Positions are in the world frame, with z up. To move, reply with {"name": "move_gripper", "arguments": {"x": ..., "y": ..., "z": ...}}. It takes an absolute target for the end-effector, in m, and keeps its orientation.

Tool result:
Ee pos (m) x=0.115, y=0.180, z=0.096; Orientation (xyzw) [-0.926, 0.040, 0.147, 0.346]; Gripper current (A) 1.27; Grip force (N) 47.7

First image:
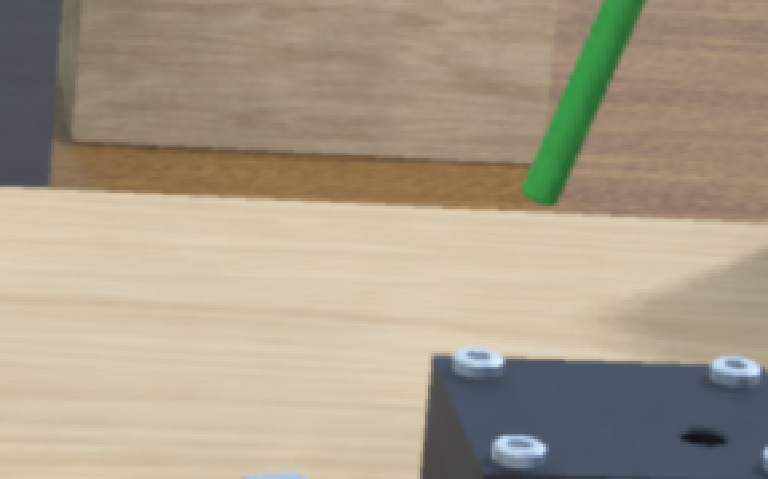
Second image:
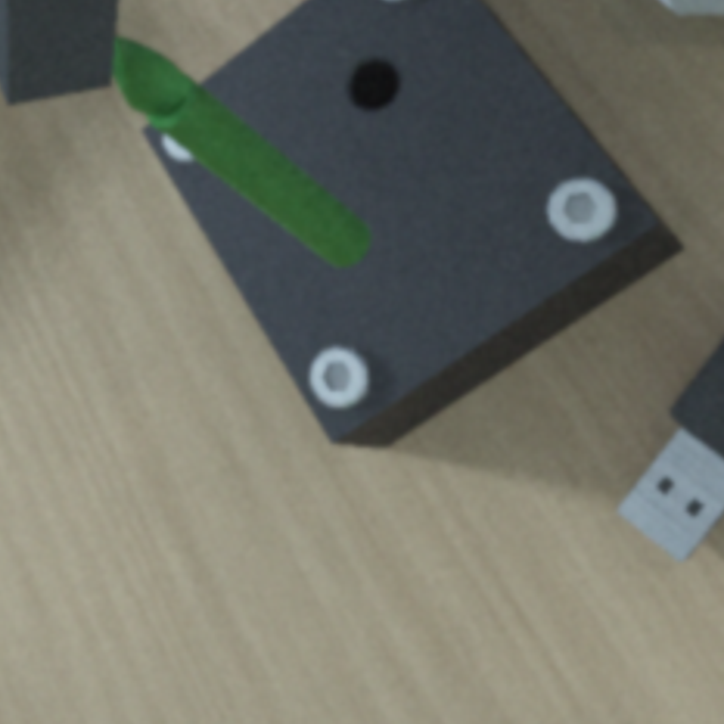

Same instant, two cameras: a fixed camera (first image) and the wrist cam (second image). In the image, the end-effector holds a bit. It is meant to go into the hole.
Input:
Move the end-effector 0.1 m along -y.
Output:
{"name": "move_gripper", "arguments": {"x": 0.115, "y": 0.080, "z": 0.096}}
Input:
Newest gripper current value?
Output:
1.27 A
